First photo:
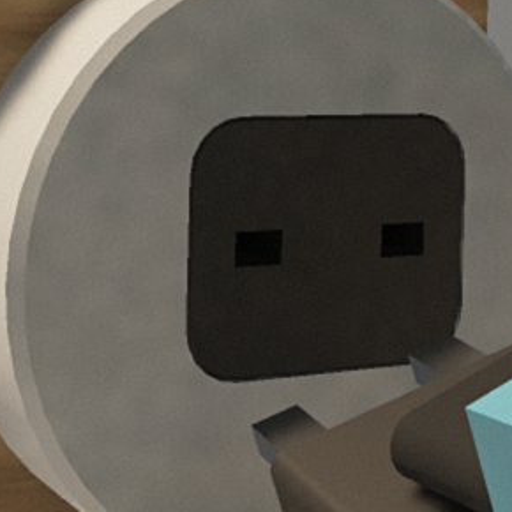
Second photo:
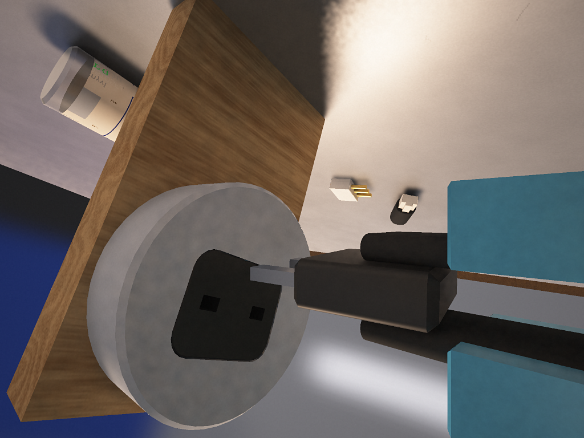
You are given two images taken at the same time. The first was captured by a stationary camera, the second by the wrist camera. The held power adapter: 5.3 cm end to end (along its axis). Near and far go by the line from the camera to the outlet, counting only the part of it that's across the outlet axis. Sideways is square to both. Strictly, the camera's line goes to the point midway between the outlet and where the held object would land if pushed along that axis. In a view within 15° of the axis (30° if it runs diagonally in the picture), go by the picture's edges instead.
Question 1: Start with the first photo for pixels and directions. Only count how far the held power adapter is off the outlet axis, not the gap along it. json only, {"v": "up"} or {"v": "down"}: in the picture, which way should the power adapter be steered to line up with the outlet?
{"v": "up"}

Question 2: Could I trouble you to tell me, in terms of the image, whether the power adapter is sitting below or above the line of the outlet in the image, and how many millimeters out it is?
Below, 16.6 mm

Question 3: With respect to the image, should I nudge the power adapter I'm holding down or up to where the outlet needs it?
up

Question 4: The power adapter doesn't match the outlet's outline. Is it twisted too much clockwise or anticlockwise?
anticlockwise

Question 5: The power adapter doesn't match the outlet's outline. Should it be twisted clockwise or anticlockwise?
clockwise

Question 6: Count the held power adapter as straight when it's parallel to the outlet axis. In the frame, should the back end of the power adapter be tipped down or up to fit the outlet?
up

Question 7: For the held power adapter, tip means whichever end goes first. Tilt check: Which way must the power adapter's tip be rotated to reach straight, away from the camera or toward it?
The tip must be rotated 6° toward the camera.

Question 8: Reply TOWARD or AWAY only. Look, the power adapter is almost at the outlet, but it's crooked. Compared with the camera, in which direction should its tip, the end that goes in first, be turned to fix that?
TOWARD

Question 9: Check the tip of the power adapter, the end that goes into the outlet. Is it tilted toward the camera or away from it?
Away from it
